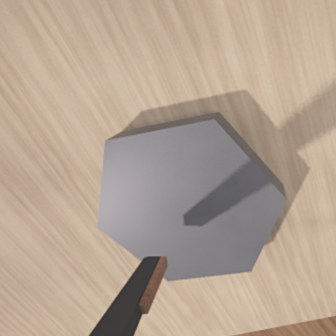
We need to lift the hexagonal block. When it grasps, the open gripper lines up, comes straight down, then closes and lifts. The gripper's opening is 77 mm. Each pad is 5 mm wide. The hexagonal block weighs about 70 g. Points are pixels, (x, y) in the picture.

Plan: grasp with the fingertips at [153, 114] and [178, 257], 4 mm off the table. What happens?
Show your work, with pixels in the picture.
Way in: a finger hits the hexagonal block at [177, 272].
Answer: A finger hits the hexagonal block on the way in.
